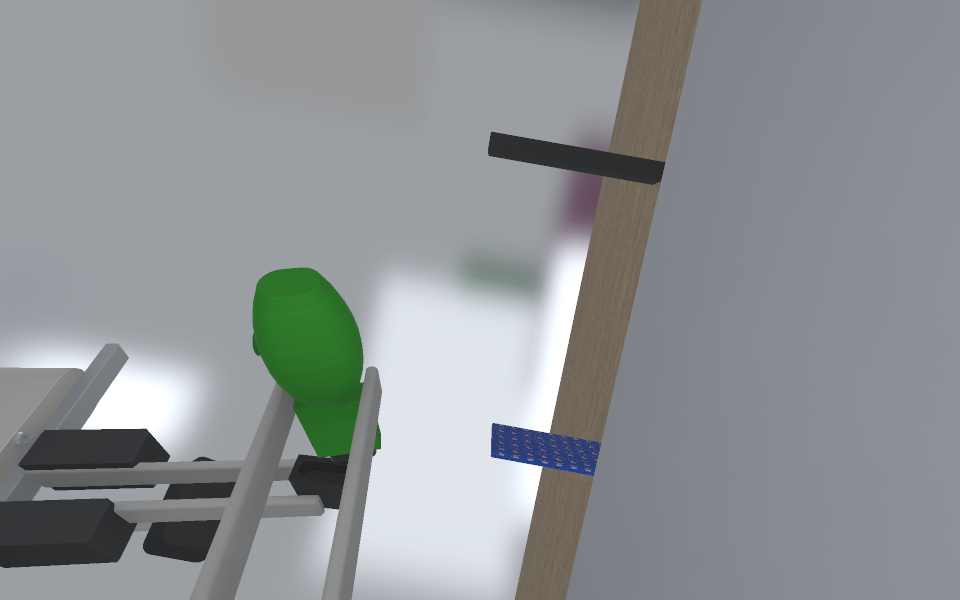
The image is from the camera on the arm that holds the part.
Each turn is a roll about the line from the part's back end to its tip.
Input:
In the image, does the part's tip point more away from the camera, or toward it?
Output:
Away

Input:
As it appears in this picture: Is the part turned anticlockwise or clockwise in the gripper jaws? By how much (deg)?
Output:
Anticlockwise, 6 degrees

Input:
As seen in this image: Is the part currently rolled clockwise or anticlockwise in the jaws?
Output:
Anticlockwise
